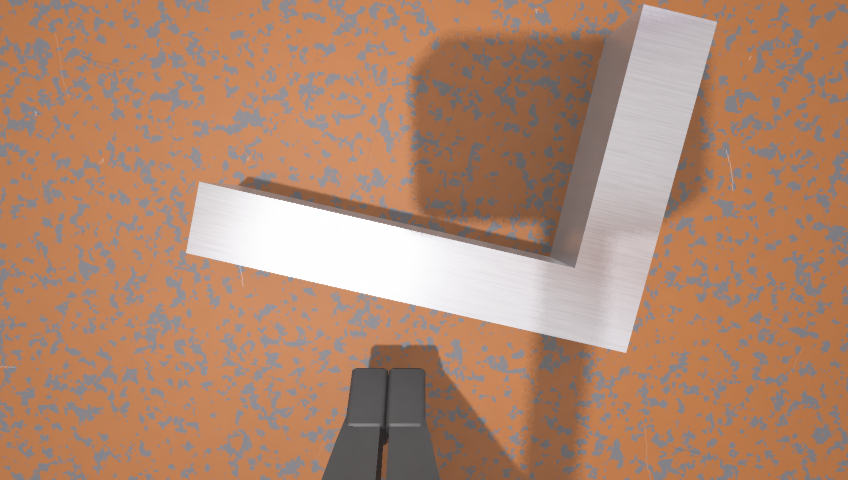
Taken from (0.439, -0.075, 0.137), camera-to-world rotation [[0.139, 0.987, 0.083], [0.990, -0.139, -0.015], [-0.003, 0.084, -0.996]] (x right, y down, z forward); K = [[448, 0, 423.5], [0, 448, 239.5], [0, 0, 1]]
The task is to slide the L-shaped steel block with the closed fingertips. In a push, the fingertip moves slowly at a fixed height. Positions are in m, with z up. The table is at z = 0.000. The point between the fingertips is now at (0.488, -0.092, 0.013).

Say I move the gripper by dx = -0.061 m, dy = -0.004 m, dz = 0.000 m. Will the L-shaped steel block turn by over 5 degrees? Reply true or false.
true

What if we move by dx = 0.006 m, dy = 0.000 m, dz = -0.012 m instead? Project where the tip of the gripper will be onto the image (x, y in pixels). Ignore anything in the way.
(396, 381)

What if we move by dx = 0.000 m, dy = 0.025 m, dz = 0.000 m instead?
(475, 367)
